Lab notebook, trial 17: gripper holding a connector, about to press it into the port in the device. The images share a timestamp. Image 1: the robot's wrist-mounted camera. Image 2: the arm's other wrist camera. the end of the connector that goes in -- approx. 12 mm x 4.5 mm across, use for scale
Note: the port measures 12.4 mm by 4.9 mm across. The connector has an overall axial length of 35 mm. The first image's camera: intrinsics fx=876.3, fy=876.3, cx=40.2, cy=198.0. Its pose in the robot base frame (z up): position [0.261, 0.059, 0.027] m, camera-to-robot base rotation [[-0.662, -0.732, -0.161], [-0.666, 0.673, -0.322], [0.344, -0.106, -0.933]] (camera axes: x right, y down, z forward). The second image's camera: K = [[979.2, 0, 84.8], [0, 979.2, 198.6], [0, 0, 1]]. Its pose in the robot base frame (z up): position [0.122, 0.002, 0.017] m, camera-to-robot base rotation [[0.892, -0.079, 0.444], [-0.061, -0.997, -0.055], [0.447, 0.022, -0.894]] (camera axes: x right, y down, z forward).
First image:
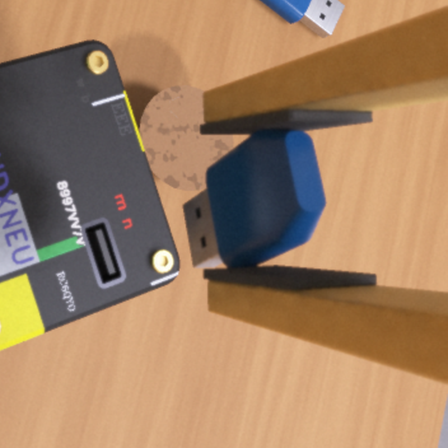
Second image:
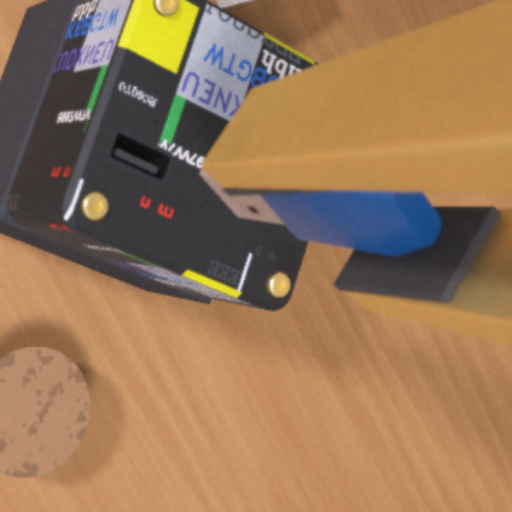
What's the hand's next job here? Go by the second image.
Swing the connector's back end 5° up in the image and 11° closer to the camera, pivoting on its leading end. Turn it 16° counterclockwise, as seen from its back end. Move the connector 5.0 mm up in the image and 2.1 mm farther from the camera. Then guide it straight in.
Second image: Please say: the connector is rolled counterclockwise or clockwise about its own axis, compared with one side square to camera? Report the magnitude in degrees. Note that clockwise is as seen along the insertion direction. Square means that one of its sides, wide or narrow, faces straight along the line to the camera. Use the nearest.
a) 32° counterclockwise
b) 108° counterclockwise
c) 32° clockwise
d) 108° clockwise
c
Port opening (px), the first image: (103, 252)
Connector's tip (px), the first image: (198, 235)
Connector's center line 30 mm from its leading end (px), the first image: (286, 182)
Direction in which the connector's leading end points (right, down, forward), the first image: [-0.28, 0.31, 0.91]
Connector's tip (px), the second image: (224, 184)
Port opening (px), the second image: (140, 156)
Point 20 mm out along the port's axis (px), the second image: (198, 155)
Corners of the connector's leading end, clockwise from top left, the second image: (211, 150), (250, 195), (237, 217), (197, 173)
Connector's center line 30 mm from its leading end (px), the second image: (383, 205)
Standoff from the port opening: 30.6 mm
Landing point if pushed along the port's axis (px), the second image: (131, 183)
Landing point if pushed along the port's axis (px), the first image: (124, 245)
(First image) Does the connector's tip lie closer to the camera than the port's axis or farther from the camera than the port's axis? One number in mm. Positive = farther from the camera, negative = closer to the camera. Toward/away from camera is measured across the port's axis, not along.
5.3
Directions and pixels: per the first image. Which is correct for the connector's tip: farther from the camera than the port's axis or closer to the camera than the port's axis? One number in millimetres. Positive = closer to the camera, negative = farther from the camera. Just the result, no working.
-5.3
